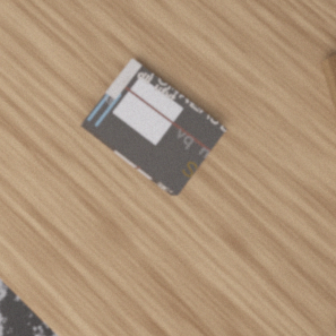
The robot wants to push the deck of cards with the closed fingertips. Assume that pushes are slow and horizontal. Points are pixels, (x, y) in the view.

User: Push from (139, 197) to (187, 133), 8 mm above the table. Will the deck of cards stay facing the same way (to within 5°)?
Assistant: No
